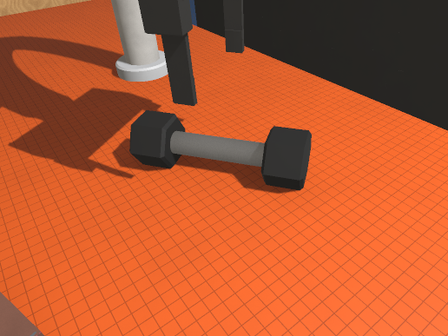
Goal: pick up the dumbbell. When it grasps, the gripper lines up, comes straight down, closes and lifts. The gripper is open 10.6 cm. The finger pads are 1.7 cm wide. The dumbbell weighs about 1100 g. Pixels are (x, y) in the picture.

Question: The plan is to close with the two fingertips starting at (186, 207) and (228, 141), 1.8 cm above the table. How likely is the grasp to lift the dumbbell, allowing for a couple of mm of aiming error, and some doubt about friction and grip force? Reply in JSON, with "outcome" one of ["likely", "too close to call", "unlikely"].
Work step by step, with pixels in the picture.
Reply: Way in: clear.
The fingers overlap it by 1.9 cm from their tips.
Width at the pads: 2.3 cm
Once gripped, the pads press on it head-on.
Weight: about 1100 g
Center of mass: (219, 148), 0.1 cm horizontally from the middle of where it's gripped
The pads can hold that.
Answer: {"outcome": "likely"}
